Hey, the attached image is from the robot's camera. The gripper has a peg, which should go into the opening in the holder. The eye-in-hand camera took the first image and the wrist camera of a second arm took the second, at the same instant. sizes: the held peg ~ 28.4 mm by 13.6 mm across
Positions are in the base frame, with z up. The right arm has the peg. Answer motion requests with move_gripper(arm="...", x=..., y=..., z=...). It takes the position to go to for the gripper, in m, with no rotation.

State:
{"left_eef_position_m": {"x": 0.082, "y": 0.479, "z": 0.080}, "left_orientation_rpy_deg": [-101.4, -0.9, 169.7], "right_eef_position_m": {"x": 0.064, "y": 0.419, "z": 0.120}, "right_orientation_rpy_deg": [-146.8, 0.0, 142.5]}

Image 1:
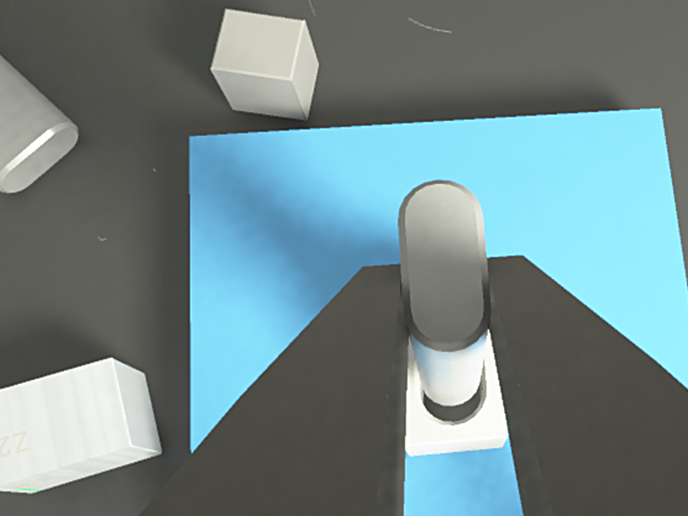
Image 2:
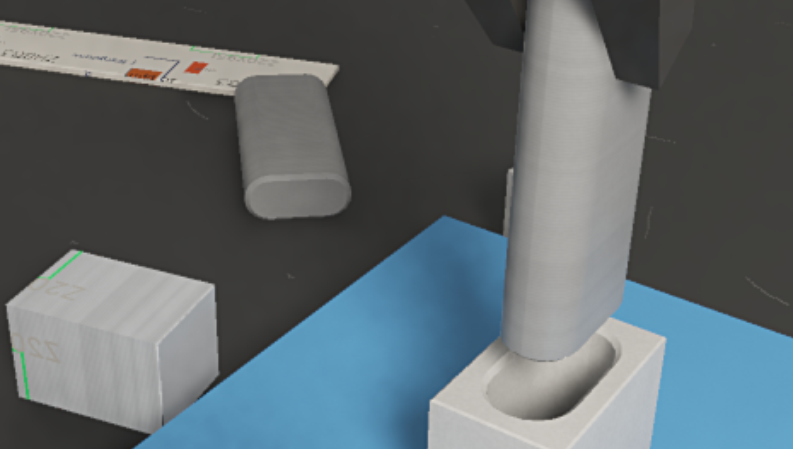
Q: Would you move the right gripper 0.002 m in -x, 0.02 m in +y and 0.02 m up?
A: move_gripper(arm="right", x=0.062, y=0.439, z=0.140)
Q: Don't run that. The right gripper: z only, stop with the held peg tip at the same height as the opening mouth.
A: move_gripper(arm="right", x=0.064, y=0.419, z=0.112)
